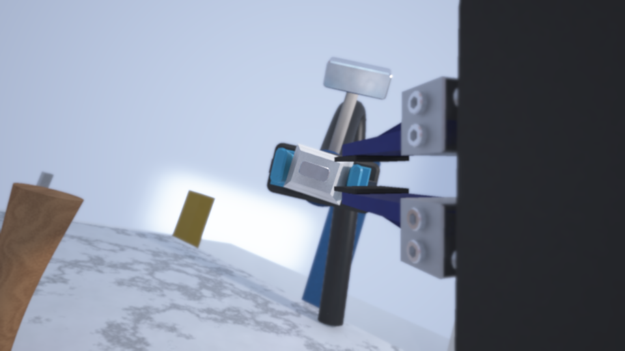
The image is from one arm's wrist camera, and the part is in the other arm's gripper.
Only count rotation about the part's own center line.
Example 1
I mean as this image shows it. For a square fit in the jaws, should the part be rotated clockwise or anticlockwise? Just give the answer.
Anticlockwise
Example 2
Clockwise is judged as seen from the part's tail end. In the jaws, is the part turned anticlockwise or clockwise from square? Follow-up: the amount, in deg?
Anticlockwise, 5°
